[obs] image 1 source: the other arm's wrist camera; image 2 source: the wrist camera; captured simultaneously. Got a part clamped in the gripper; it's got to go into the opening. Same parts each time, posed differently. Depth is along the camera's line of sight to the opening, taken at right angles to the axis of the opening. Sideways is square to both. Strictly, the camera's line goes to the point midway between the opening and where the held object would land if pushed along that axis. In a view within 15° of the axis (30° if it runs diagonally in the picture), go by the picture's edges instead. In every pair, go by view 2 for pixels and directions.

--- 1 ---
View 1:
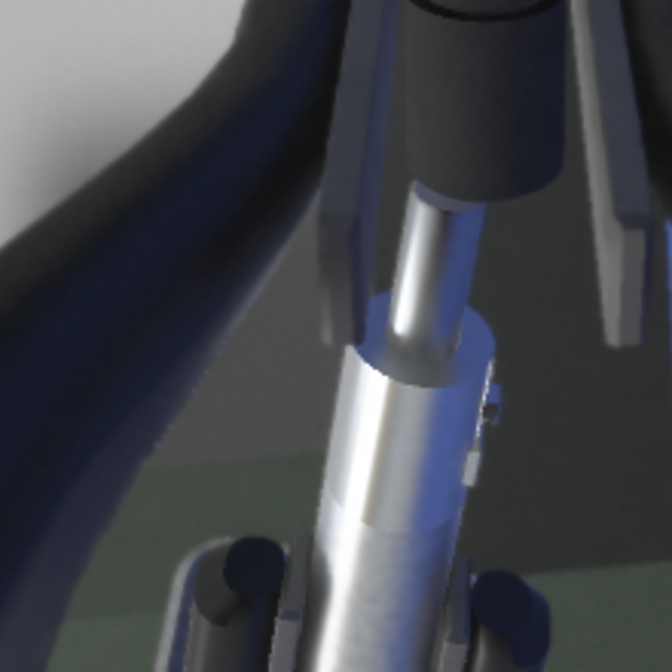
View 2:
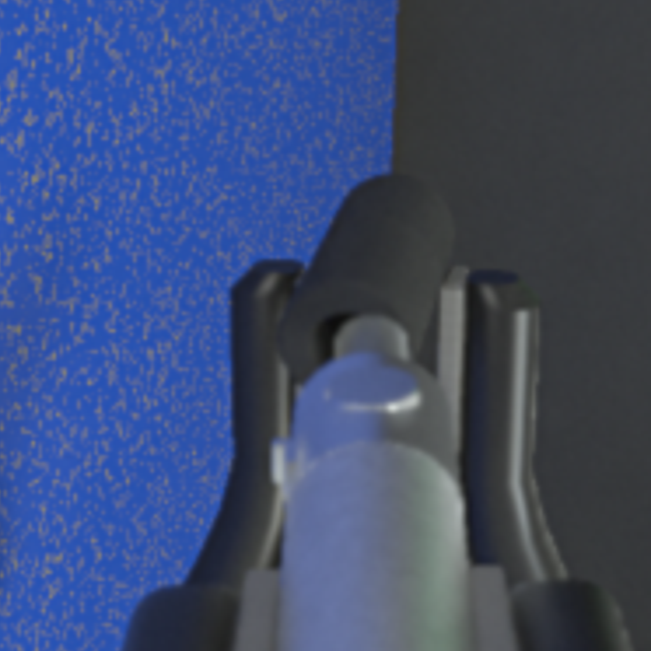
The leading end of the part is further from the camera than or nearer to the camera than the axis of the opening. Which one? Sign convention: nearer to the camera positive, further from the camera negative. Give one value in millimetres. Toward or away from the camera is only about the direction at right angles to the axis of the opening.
2.3

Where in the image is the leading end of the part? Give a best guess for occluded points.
(372, 348)

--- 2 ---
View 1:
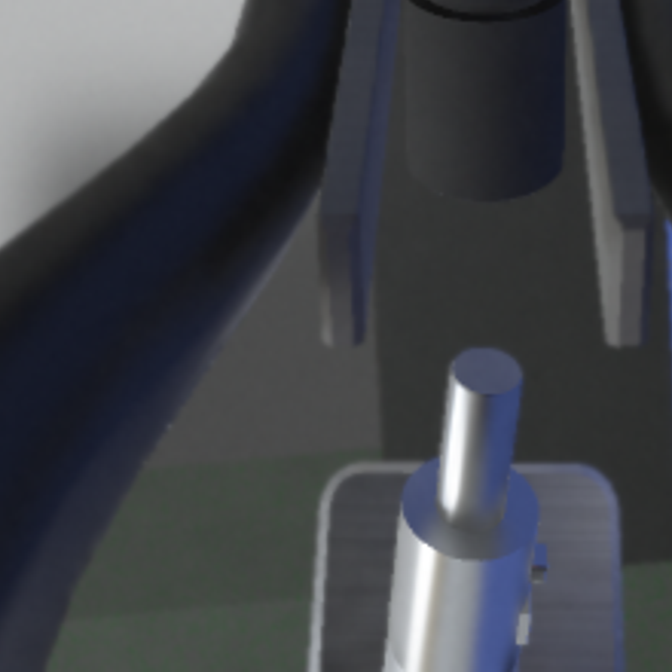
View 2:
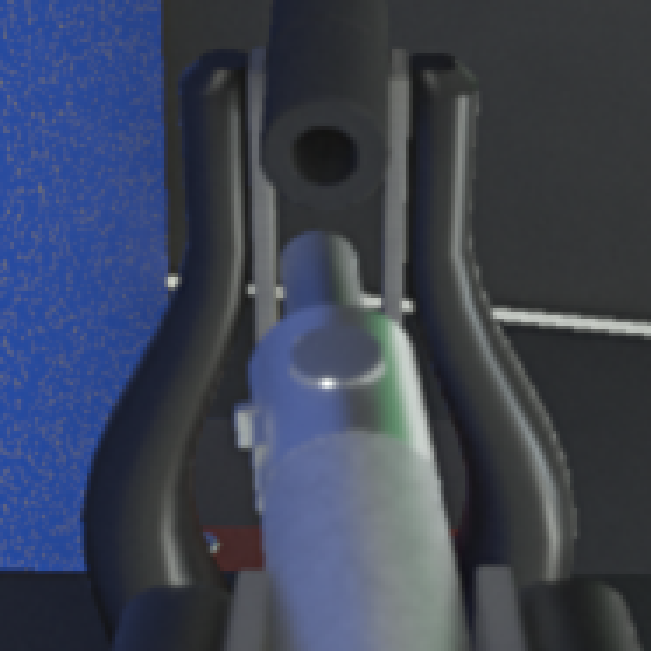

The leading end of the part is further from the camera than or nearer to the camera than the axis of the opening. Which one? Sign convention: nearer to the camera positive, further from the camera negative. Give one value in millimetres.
3.4

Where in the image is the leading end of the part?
(317, 261)

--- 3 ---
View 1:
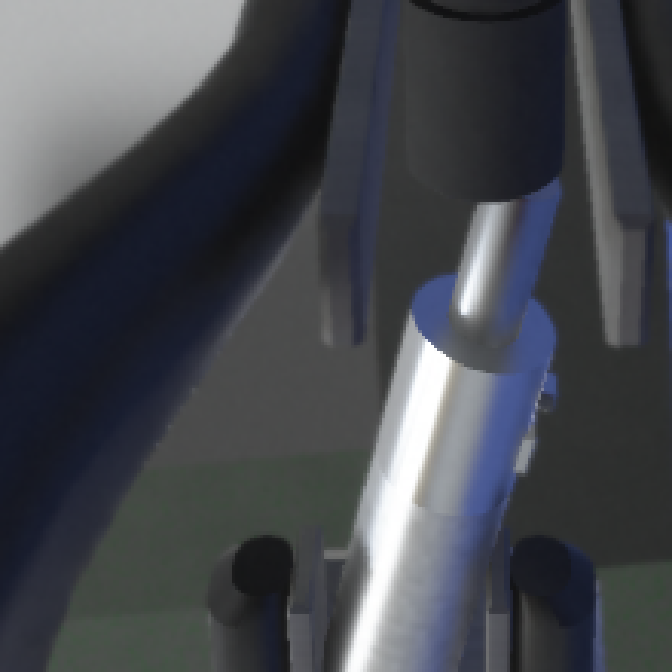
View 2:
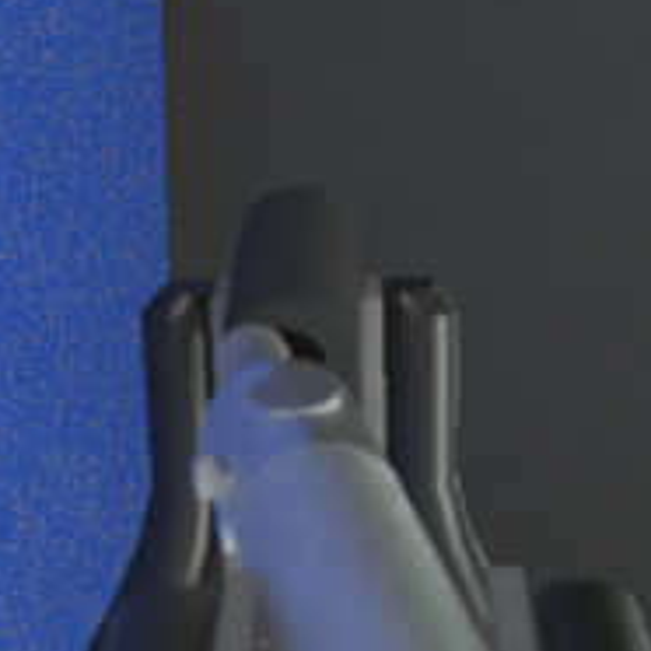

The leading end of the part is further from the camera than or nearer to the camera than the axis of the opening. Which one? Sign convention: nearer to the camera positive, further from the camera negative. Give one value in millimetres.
1.1

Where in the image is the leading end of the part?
(248, 358)

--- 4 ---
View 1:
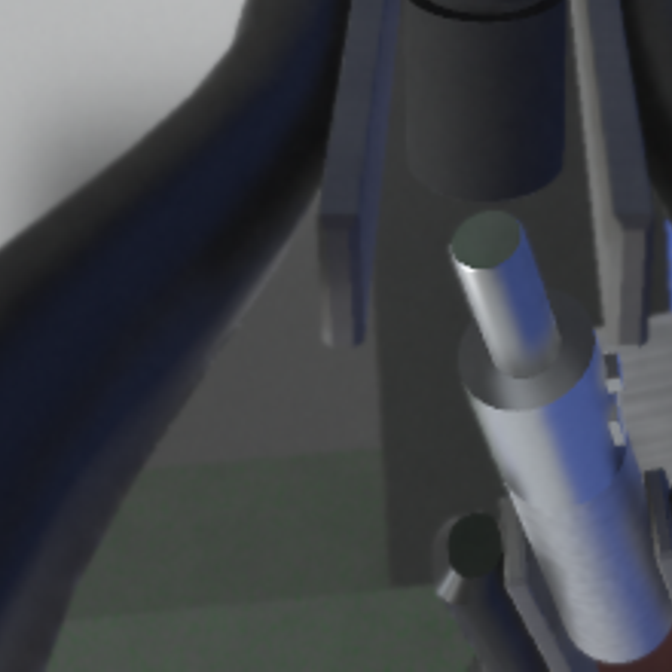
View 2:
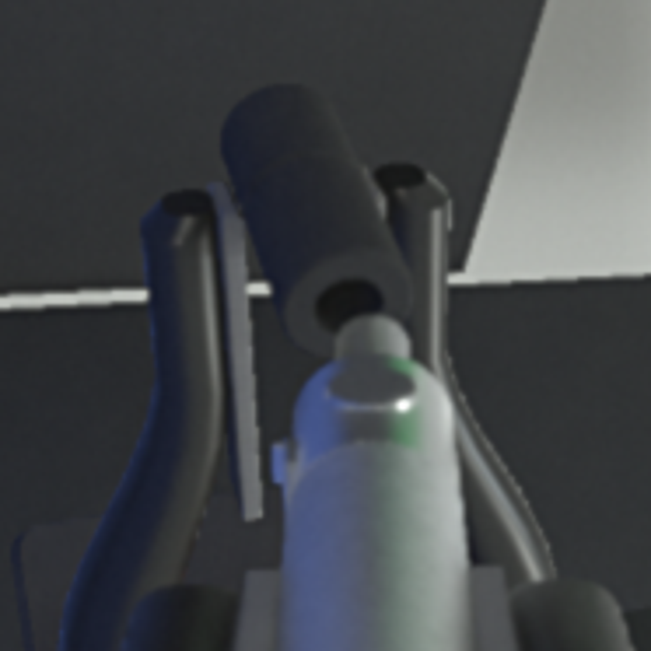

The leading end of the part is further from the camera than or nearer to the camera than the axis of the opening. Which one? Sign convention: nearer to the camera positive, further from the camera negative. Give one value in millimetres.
1.8

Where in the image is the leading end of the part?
(372, 348)
